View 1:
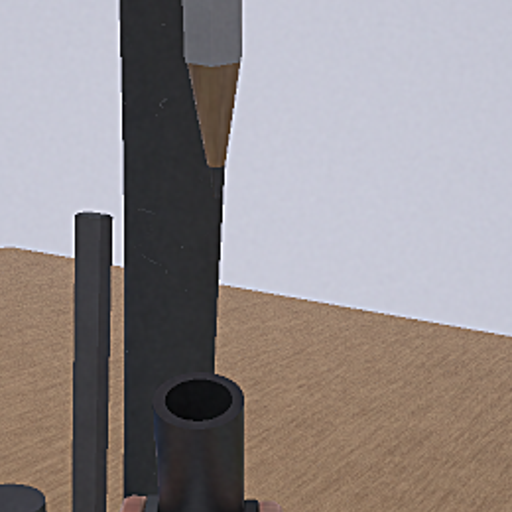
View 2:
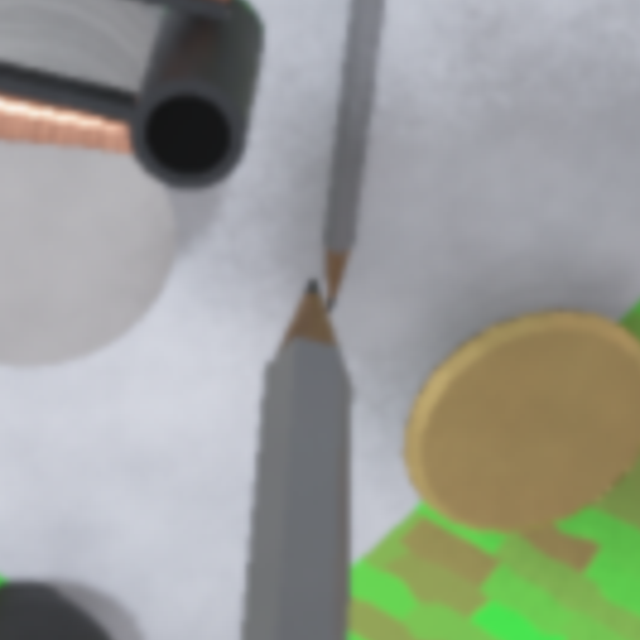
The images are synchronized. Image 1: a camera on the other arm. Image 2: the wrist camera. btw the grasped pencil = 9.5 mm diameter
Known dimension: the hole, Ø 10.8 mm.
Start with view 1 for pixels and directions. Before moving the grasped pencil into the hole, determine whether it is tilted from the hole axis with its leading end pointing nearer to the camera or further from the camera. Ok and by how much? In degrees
1.2° nearer
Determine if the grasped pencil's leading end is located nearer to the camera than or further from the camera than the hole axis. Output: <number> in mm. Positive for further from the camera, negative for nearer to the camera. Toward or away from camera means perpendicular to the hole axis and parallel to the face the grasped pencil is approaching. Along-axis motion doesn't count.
17
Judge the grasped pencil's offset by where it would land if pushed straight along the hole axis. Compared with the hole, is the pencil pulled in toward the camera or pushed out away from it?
Pushed out
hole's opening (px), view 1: x=198, y=399
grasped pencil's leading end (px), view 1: x=217, y=196
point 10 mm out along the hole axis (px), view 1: x=197, y=348
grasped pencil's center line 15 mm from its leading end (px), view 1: x=215, y=106
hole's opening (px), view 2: x=187, y=135
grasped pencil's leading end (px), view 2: x=312, y=282
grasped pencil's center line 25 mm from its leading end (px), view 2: x=307, y=387
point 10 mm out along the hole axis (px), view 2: x=180, y=167
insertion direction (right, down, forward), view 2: [0.07, -0.47, 0.88]
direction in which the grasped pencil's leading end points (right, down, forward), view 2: [0.05, -0.47, 0.88]
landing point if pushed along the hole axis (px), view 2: x=322, y=184
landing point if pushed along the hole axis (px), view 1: x=219, y=338
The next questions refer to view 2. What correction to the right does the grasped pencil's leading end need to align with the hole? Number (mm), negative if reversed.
-17
